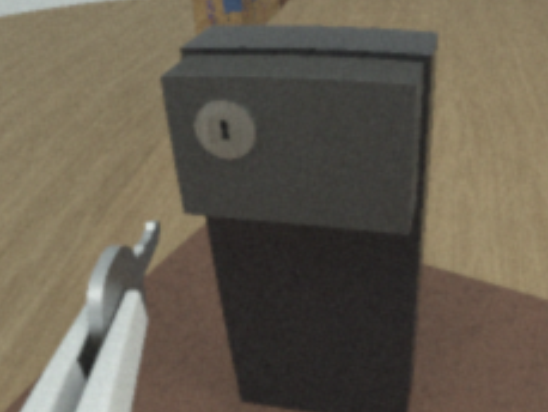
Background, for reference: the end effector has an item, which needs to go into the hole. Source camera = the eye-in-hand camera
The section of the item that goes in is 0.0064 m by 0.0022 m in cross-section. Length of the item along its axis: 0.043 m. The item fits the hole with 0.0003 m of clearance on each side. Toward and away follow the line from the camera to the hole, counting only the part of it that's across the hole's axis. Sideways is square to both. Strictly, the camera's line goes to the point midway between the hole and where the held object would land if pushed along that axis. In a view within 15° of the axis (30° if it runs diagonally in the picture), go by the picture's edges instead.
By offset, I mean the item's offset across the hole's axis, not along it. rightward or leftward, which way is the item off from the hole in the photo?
rightward
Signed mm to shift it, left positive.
1.3 mm
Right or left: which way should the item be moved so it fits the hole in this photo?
left
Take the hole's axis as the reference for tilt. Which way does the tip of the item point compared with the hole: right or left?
Left
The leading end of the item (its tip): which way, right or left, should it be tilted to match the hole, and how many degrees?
Right, 8°
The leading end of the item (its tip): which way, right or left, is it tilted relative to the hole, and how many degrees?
Left, 8°
